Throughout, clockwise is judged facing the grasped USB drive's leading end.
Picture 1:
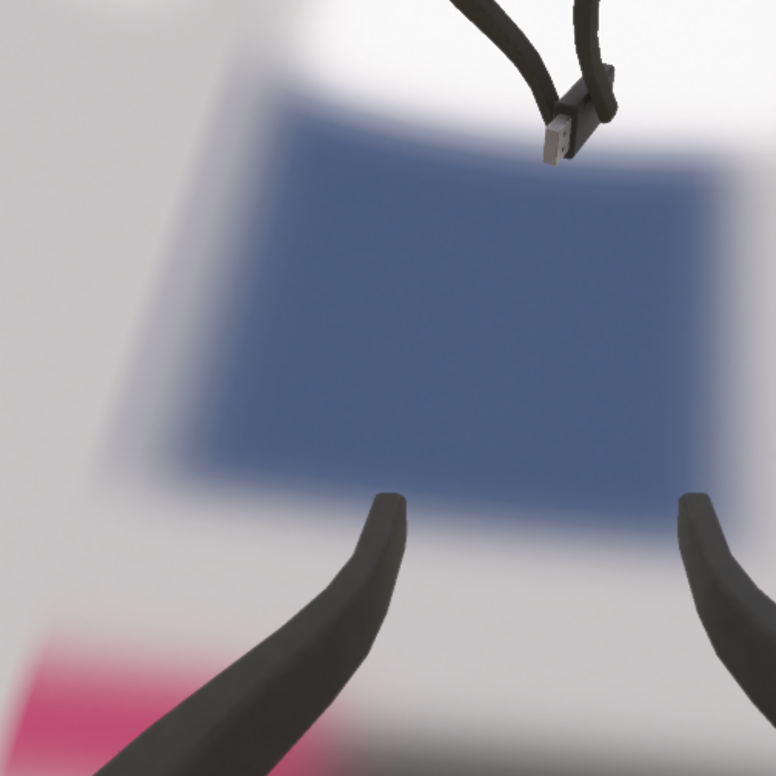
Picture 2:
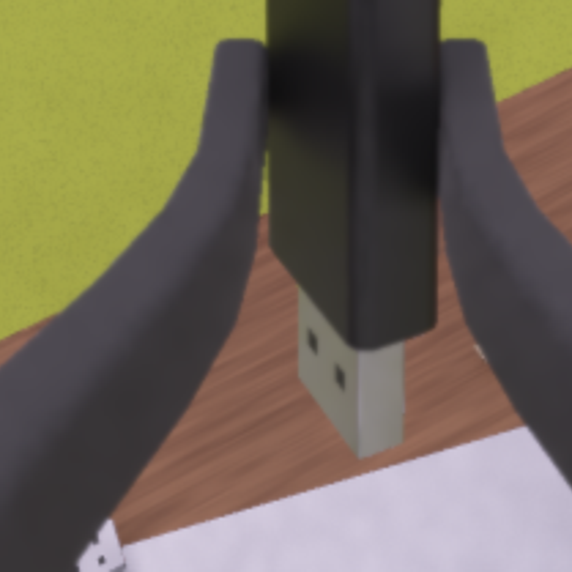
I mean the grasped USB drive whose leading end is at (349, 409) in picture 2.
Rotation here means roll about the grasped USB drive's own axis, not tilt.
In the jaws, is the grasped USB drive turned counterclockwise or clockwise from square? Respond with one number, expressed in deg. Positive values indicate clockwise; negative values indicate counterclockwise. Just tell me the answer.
27.4
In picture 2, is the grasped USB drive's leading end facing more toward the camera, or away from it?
Away
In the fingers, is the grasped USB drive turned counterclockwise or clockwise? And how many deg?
Clockwise, 27.4°
